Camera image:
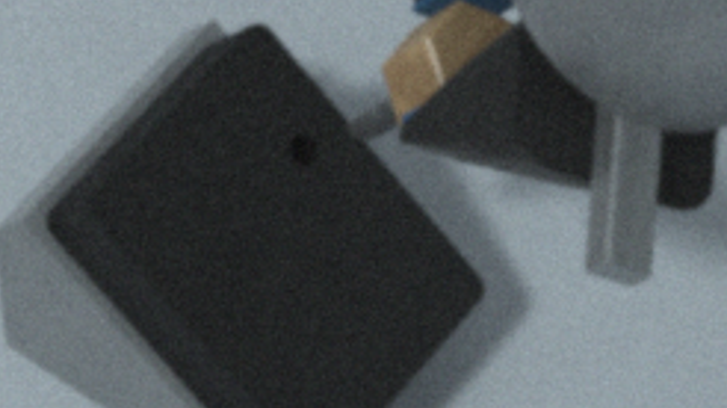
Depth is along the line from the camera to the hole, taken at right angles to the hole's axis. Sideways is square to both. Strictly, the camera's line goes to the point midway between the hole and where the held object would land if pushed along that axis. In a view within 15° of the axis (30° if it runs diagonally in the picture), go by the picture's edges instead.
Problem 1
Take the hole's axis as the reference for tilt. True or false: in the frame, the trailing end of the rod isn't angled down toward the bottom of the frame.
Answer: True

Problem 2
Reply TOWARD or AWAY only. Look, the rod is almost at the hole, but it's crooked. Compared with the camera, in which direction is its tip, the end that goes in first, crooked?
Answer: TOWARD
